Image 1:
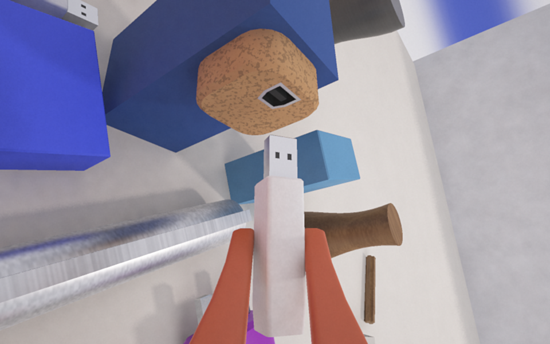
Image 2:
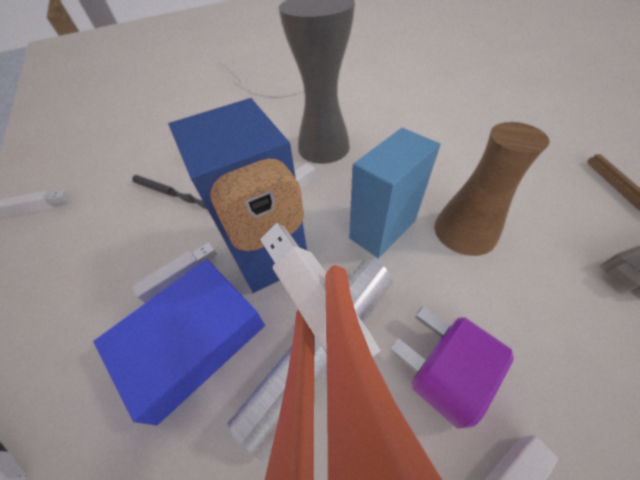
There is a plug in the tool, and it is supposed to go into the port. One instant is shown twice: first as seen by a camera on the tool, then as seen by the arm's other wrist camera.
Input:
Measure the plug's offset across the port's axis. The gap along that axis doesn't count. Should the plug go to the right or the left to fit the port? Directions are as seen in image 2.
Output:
It should go to the right.
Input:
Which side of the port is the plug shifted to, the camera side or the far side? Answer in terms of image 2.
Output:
The camera side, 1 mm.
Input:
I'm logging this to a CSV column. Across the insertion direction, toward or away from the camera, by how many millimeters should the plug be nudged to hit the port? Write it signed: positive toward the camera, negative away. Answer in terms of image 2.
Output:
-1
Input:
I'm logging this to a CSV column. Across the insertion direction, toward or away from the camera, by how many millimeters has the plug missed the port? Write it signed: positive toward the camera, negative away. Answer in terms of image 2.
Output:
1
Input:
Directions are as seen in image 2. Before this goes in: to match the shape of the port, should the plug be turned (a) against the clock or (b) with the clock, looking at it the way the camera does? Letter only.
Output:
b
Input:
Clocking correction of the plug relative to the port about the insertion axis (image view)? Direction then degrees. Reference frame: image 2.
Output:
CW 31 deg
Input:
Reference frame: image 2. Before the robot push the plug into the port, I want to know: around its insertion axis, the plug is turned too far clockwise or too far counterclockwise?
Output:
Too far counterclockwise
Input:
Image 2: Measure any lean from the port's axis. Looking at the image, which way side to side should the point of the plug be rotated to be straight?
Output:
Right
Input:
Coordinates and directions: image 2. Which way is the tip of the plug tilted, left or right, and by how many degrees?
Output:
Left, 3 degrees
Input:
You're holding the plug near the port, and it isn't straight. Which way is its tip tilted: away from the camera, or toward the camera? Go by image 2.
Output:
toward
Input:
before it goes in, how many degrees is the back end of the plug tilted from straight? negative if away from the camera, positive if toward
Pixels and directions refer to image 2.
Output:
-6°
